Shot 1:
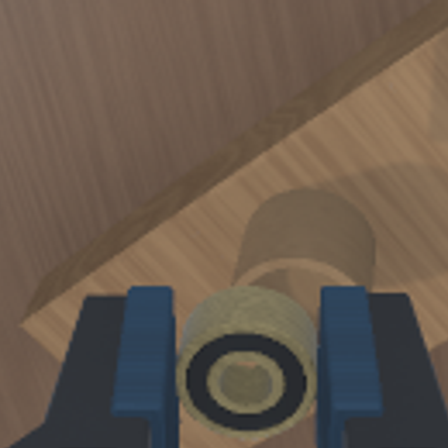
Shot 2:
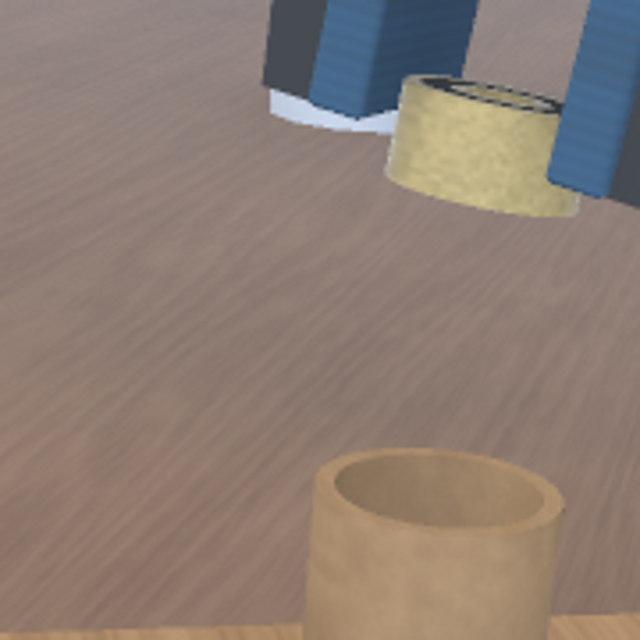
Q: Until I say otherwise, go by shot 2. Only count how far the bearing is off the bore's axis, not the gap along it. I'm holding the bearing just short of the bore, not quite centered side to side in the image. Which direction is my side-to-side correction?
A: Leftward.
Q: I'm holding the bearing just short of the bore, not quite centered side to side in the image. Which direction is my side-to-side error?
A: Rightward.
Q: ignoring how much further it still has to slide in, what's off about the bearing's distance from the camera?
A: it's too far
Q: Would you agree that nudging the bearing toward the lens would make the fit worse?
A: No
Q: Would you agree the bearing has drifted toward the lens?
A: No
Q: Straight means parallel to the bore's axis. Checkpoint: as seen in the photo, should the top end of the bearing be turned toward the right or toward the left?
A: left
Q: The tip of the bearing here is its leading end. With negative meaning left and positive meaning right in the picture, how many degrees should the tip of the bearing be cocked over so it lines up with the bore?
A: 6°
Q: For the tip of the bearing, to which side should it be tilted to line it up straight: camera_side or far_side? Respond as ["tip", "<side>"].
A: ["tip", "far_side"]
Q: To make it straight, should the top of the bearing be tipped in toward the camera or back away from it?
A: It should be tipped 3 degrees in toward the camera.
